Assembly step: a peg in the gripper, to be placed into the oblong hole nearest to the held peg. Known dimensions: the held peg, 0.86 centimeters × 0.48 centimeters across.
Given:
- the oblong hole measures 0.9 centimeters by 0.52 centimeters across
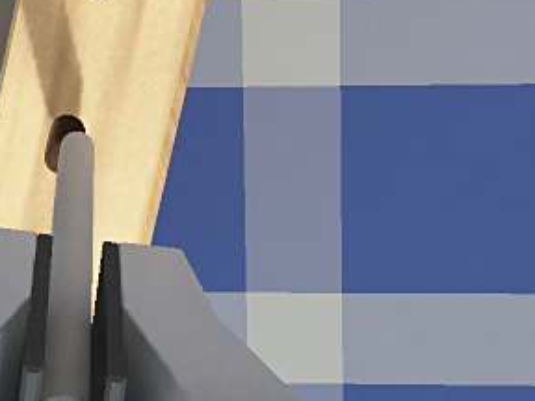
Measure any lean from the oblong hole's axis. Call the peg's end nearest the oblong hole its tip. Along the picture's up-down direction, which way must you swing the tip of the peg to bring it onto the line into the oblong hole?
Downward
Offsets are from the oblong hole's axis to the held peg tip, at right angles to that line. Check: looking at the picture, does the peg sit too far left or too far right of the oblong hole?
Too far right
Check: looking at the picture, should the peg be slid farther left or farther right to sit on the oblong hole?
Farther left
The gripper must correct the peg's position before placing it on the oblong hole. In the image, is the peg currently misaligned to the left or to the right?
To the right
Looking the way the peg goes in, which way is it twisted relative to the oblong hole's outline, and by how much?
Counterclockwise, 5°
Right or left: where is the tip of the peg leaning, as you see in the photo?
left
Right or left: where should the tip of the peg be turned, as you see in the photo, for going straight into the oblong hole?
right
